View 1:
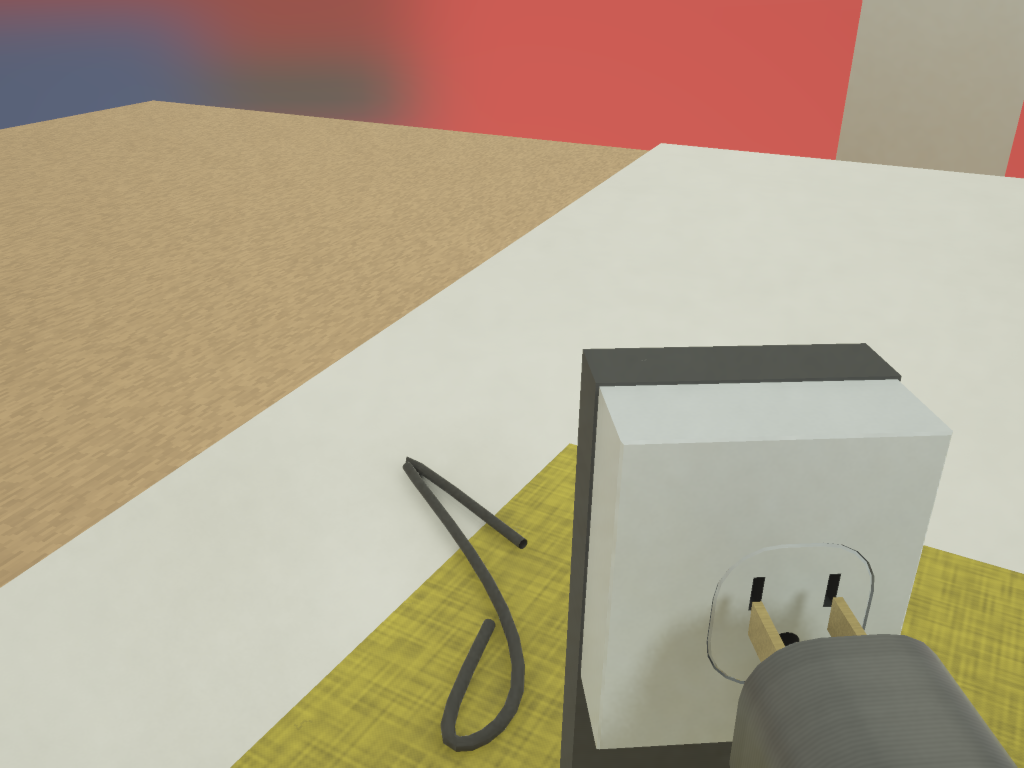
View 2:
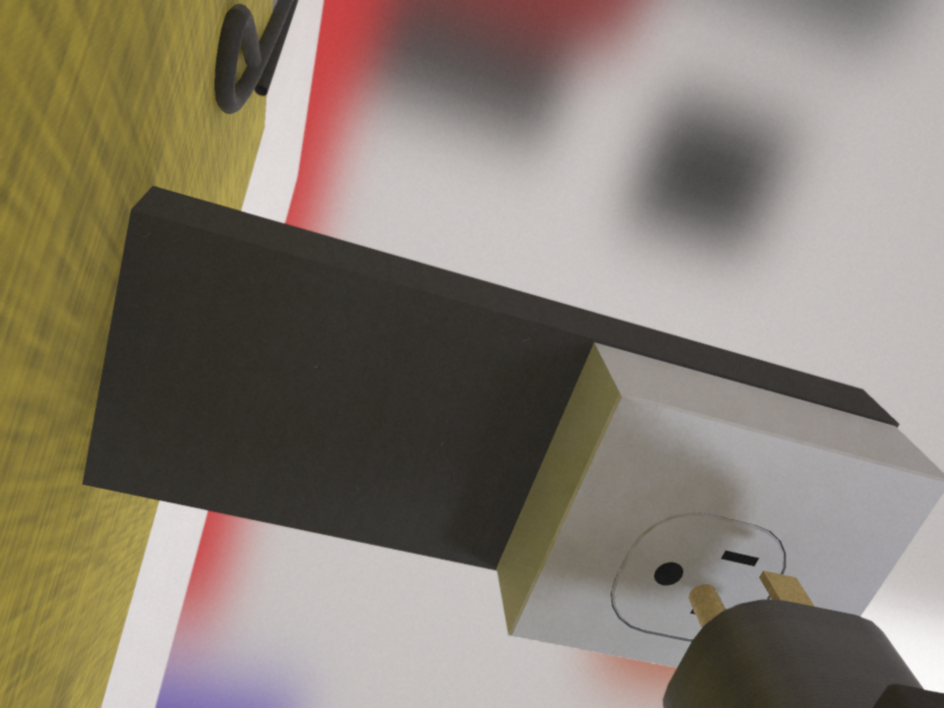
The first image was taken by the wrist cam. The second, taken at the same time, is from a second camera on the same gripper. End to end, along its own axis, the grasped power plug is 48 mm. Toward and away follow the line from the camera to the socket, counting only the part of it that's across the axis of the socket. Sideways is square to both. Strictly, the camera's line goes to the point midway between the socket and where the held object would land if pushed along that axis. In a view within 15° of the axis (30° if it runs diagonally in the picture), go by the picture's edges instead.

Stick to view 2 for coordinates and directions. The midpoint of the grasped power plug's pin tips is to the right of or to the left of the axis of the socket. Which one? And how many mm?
3.8 mm right

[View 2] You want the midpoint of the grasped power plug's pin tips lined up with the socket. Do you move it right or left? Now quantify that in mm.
3.8 mm left

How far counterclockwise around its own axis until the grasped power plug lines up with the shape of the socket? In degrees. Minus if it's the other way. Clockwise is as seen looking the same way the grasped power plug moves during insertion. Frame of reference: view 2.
-0.8

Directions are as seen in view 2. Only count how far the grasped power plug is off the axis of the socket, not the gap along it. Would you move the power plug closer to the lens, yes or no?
No
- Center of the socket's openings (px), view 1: (789, 616)
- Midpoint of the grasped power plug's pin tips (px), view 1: (789, 640)
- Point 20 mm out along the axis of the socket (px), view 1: (839, 708)
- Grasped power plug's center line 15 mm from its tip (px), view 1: (827, 712)
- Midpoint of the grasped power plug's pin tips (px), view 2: (733, 599)
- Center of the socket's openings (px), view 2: (698, 580)
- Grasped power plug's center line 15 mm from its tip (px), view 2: (769, 668)
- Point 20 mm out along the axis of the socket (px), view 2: (740, 667)
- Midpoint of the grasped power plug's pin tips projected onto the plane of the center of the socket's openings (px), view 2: (717, 568)
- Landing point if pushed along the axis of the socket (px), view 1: (772, 607)
